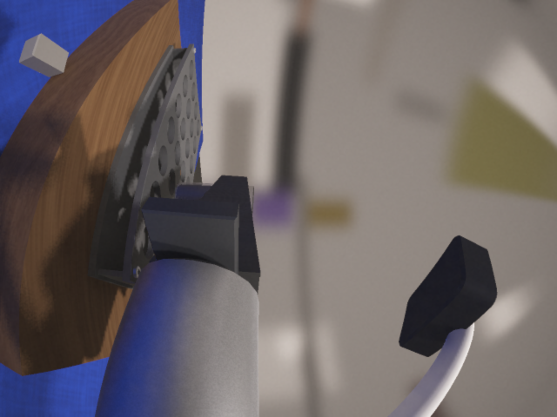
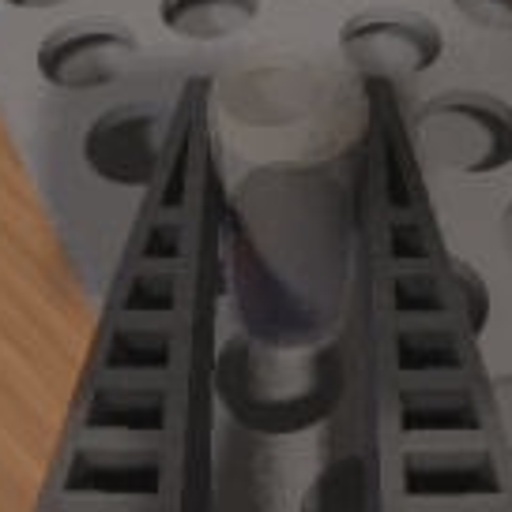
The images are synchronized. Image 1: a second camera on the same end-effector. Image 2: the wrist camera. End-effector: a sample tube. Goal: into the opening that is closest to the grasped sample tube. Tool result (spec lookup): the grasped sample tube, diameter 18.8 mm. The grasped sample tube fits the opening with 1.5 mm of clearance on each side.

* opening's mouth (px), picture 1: x=155, y=197
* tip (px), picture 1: x=177, y=196
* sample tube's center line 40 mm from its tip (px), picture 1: x=237, y=199
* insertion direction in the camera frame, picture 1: [-0.98, -0.01, -0.18]
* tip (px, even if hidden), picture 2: x=289, y=308
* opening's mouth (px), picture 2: x=279, y=374
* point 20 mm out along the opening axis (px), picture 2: x=275, y=313
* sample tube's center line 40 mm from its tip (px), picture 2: x=288, y=154
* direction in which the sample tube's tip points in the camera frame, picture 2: [-0.01, 0.60, 0.80]
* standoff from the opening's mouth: 14.1 mm
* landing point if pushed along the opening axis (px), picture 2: x=290, y=350
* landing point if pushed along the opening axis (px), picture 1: x=158, y=196

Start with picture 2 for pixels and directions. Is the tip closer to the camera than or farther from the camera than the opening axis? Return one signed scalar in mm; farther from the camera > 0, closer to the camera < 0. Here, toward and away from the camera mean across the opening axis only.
4.4

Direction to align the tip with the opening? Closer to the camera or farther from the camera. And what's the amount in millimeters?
closer, 4.4 mm

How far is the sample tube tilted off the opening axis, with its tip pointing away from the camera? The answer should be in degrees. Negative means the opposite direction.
2.5

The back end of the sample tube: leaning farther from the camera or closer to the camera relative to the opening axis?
closer

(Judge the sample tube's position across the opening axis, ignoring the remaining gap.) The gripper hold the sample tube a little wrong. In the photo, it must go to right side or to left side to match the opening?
Left side

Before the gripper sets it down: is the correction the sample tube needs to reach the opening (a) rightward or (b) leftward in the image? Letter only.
b
